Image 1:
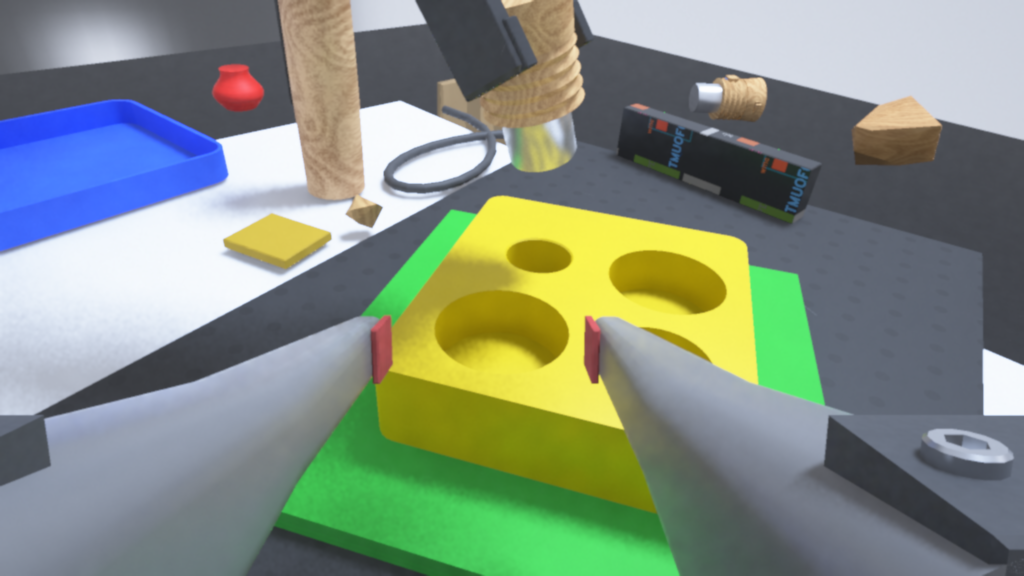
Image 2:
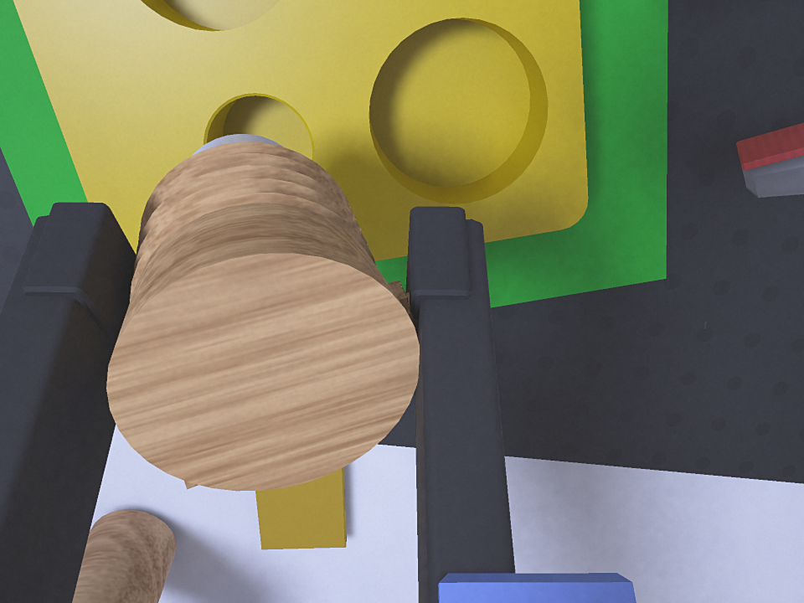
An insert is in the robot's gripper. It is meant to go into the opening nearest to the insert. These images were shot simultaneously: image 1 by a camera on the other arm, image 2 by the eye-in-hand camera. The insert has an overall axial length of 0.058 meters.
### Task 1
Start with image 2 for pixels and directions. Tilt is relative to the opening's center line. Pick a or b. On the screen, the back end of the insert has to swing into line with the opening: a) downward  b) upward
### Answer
b

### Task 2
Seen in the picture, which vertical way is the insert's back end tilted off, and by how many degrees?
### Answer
Down, 11°

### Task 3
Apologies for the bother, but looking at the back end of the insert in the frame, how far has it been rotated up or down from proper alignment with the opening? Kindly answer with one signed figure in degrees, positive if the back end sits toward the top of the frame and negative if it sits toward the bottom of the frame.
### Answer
-11°

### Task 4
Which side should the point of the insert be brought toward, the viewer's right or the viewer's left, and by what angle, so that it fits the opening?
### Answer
The viewer's right, 13°

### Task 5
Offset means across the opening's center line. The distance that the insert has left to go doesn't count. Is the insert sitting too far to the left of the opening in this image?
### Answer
No

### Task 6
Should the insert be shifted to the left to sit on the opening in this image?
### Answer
Yes
